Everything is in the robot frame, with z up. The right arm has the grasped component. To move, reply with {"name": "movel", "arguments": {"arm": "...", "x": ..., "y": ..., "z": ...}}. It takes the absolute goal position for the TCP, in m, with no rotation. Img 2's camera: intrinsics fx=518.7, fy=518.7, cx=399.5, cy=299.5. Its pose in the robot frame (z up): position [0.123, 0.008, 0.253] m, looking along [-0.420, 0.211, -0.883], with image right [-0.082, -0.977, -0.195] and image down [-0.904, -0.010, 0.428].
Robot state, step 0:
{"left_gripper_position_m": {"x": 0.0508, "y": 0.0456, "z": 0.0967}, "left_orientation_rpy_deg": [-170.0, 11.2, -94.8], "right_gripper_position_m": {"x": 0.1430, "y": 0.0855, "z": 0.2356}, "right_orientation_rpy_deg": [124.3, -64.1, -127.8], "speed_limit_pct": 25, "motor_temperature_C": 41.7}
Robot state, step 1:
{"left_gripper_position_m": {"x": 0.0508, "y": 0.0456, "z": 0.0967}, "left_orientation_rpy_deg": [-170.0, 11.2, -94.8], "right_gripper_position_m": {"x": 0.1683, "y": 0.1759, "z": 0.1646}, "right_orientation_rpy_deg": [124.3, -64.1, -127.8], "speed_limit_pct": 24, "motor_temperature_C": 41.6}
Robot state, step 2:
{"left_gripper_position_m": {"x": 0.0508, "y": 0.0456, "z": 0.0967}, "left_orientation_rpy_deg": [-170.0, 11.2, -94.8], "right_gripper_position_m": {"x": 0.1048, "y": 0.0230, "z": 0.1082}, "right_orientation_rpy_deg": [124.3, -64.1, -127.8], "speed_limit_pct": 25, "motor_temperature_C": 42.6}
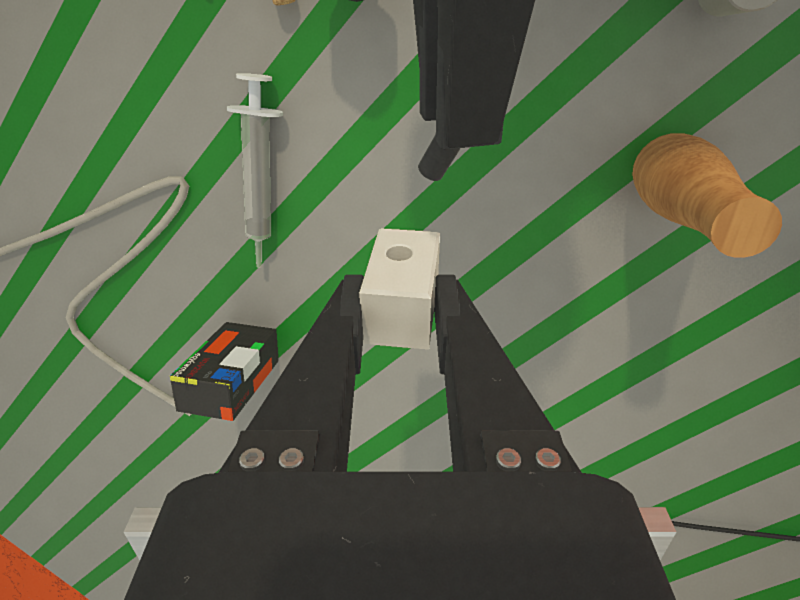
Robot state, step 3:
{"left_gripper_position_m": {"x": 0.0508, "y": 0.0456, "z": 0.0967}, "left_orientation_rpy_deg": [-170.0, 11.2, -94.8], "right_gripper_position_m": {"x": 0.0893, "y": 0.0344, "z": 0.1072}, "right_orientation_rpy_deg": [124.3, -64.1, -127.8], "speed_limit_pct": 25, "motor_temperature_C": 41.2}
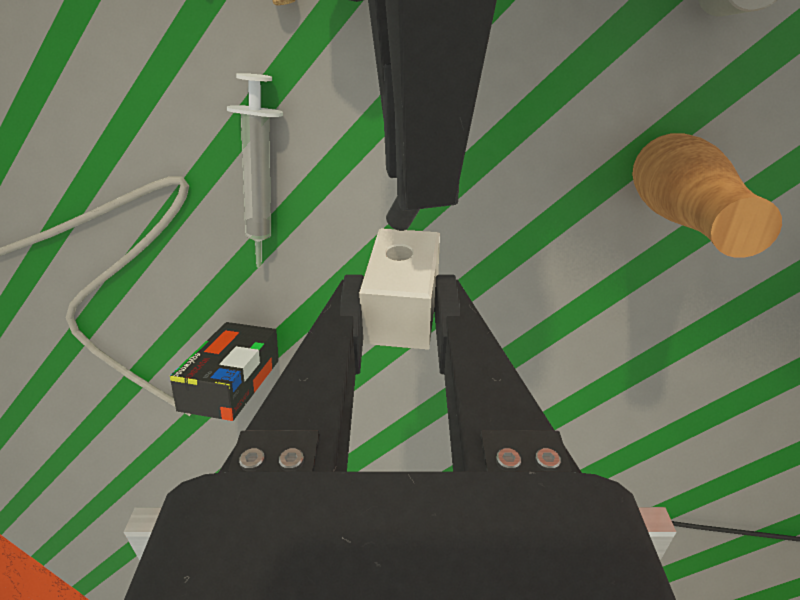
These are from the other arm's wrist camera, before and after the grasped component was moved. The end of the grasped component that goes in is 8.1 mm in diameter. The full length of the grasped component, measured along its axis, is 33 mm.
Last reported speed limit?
25%

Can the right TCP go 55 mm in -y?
{"name": "movel", "arguments": {"arm": "right", "x": 0.0893, "y": -0.0206, "z": 0.1072}}

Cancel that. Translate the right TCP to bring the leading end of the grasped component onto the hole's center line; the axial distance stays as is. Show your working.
Now at {"x": 0.0893, "y": 0.0344, "z": 0.1072}
Move by {"x": -0.0004, "y": -0.0006, "z": 0.0013}
x: 0.0893 - 0.0004 = 0.0889
y: 0.0344 - 0.0006 = 0.0338
z: 0.1072 + 0.0013 = 0.1085
Answer: {"name": "movel", "arguments": {"arm": "right", "x": 0.0889, "y": 0.0338, "z": 0.1085}}
